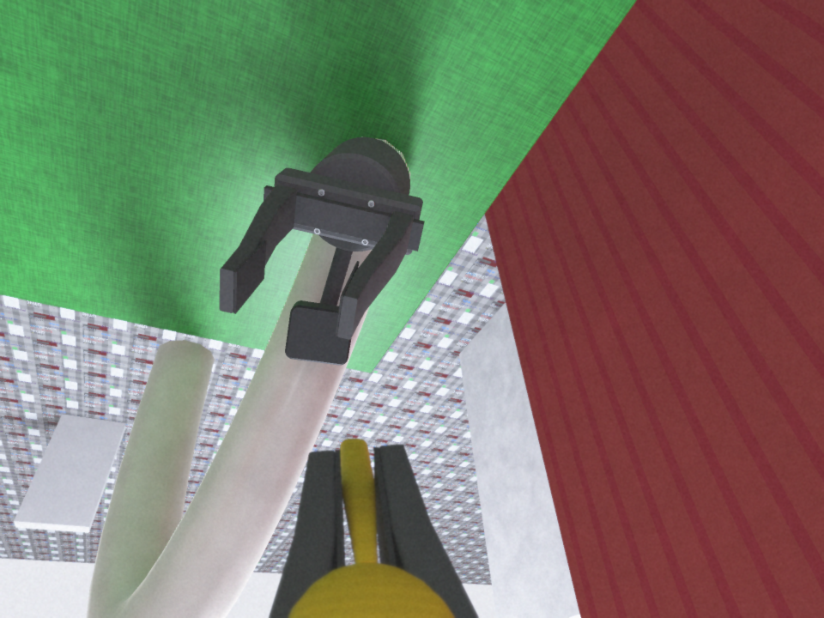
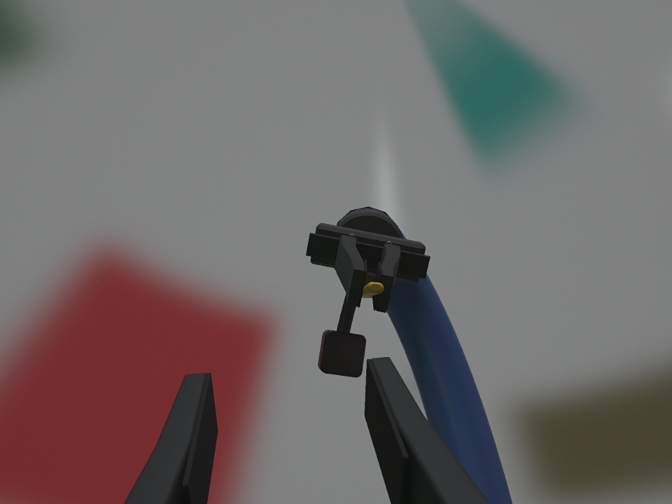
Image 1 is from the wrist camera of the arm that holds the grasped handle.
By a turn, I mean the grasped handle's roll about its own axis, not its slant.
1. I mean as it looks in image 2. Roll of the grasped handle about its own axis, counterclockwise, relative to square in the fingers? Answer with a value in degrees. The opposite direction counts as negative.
6.5
